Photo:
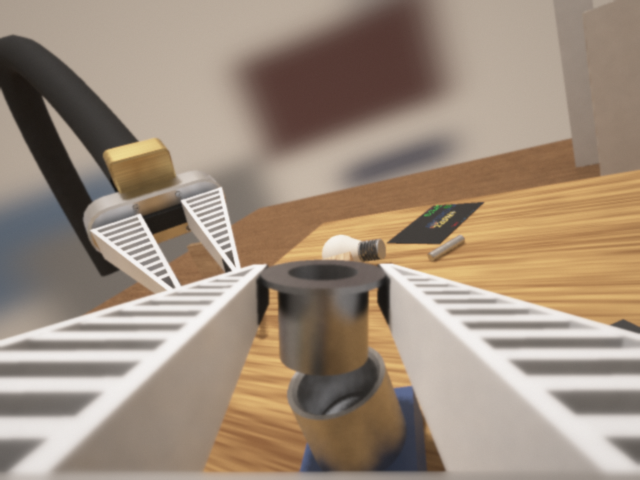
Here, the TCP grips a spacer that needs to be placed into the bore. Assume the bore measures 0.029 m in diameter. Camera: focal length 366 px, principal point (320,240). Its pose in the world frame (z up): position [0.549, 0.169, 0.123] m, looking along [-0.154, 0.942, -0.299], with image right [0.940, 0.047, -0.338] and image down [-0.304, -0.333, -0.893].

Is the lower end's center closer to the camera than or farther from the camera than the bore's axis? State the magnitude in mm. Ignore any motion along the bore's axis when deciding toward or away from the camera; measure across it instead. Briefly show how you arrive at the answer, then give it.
Lower end at (323,353), bore at (335,377)
Gap along the axis ≈ 12.4 mm
Pushed straight in, it lands at (336,382)
Its miss has a component of 5.3 px closer to the camera
Scale that way ≈ 1.92 px/mm
Offset = 5.3 / 1.92 = 2.8 mm
So: Closer, 2.8 mm
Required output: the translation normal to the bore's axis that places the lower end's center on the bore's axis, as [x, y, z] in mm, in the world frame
[-0.4, 2.8, 0.0]
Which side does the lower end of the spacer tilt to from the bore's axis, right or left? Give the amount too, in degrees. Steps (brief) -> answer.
Lower end at (323,353)
20 mm back along its center line: (323,293)
If it were straight, that would be at (301,301)
The difference has a component of 22.8 px right
At about 3.2 px/mm, that's 22.8 / 3.2 = 7.1 mm
Its rear end leans asin(7.1 / 20) = 21° that way, so its lower end points left
So: Left, 21 degrees
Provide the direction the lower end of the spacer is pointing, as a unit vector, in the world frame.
[-0.32, -0.19, -0.93]
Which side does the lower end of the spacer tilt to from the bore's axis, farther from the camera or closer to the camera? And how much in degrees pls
Closer, 6 degrees
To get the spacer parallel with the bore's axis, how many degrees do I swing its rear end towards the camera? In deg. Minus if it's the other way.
6
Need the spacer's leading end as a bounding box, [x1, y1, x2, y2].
[279, 335, 368, 375]
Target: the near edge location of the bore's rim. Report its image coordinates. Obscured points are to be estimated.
(346,405)
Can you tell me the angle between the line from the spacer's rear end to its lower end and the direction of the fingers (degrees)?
90 degrees
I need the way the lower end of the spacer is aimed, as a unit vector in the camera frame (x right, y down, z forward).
[0.01, 0.99, 0.14]
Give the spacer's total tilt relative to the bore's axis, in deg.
22 degrees
